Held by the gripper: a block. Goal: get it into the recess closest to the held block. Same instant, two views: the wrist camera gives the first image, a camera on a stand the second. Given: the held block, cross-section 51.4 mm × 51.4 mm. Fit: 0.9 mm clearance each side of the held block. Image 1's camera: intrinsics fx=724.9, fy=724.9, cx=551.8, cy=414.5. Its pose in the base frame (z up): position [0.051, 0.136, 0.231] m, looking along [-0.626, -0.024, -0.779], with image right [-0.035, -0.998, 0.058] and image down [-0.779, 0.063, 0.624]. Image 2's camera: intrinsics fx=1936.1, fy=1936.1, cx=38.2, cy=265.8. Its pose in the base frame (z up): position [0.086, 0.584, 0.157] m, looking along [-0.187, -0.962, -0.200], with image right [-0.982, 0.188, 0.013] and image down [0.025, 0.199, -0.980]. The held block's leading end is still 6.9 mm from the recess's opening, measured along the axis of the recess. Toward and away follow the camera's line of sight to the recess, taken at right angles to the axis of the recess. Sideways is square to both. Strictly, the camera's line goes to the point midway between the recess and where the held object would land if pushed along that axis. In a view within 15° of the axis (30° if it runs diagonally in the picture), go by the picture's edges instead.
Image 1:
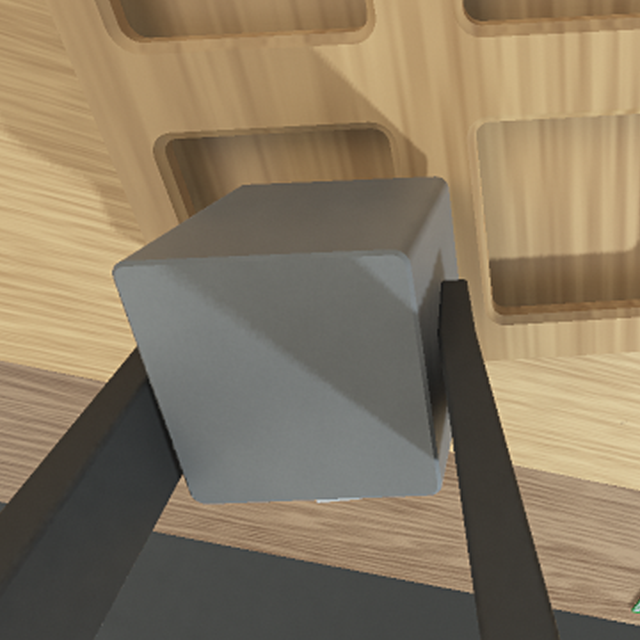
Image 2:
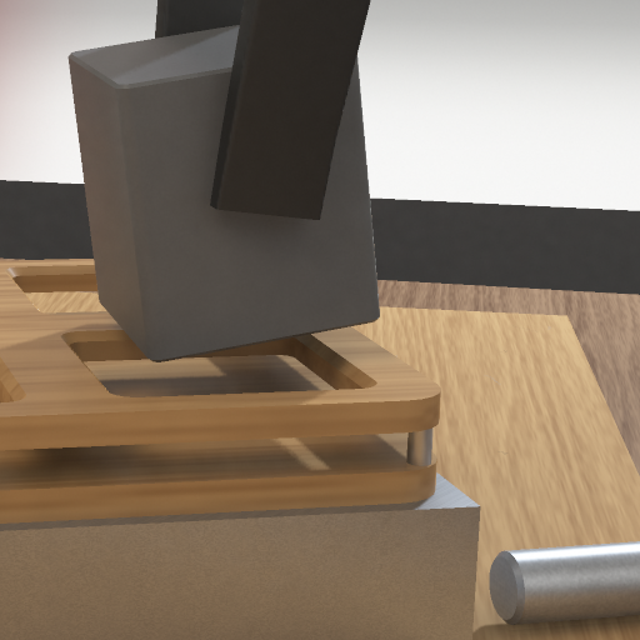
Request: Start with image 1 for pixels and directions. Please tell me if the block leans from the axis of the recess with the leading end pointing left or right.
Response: Right
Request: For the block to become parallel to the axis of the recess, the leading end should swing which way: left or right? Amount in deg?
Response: Left, 6 degrees
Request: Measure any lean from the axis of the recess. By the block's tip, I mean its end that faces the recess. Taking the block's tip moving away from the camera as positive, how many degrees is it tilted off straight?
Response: 6°
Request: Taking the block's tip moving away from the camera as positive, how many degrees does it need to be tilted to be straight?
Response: -6°
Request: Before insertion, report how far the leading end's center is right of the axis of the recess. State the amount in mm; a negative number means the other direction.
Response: +17
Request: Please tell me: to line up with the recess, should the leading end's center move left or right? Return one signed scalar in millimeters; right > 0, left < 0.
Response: -17
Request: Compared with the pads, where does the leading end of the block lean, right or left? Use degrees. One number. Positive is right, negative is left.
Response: +2
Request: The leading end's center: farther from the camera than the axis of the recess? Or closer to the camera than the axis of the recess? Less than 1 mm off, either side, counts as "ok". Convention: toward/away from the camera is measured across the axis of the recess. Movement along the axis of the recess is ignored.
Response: ok
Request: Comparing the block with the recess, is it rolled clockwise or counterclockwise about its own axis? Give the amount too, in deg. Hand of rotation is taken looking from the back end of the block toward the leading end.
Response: 0 degrees
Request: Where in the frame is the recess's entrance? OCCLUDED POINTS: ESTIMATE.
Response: x=300, y=241
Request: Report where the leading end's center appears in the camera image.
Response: x=359, y=282
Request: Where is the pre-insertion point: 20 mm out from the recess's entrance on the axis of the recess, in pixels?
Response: x=282, y=279
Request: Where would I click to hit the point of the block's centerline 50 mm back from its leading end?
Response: x=303, y=368
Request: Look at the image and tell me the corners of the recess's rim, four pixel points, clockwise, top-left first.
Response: x=157, y=142, x=386, y=130, x=419, y=324, x=228, y=335
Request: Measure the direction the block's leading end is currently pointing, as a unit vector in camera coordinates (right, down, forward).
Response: [-0.01, -0.50, 0.87]
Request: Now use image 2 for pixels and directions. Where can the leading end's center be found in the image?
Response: x=234, y=311
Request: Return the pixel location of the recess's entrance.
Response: x=212, y=358
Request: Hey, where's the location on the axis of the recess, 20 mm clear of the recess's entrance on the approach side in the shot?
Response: x=215, y=267
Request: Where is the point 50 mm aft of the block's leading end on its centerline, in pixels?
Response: x=210, y=91
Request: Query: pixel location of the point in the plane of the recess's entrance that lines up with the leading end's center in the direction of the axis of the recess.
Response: x=233, y=341
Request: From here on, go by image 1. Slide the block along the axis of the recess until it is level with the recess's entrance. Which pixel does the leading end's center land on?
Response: x=363, y=269
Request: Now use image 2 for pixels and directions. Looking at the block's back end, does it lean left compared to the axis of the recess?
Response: Yes
